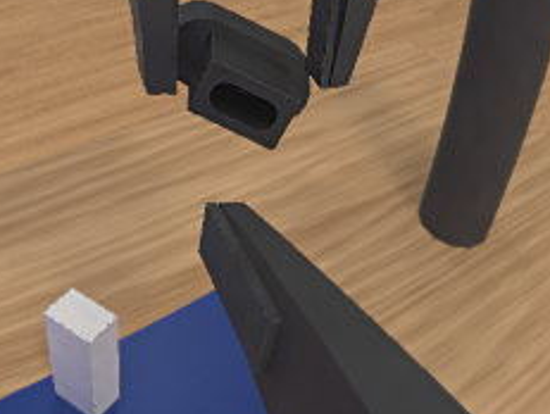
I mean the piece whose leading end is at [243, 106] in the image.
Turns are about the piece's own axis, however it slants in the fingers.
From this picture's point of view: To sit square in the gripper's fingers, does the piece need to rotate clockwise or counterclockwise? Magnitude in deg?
Counterclockwise, 24.5 degrees

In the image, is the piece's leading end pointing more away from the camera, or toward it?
Toward
